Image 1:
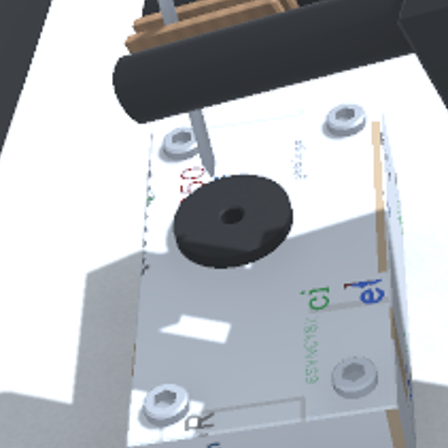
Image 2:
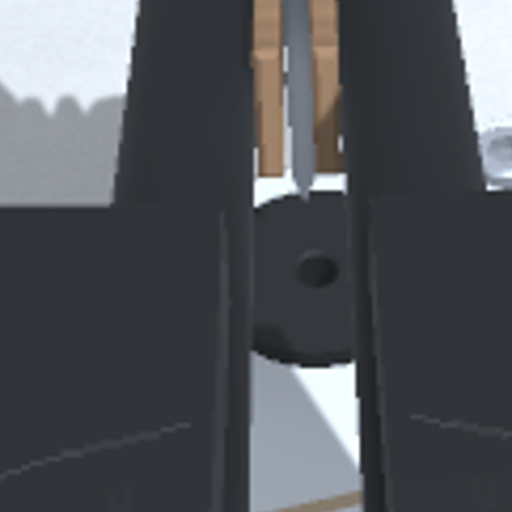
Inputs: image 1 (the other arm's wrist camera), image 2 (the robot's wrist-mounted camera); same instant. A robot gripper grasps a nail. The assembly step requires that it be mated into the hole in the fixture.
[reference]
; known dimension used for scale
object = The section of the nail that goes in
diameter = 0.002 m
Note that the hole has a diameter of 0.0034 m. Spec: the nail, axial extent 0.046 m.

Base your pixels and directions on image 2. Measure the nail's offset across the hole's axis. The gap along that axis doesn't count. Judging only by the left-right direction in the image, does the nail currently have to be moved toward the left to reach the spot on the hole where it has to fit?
No
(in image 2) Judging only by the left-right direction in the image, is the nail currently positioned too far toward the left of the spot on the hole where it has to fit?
Yes
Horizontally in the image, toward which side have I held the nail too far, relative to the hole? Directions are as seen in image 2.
The left.
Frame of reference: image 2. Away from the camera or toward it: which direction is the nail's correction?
Toward the camera.
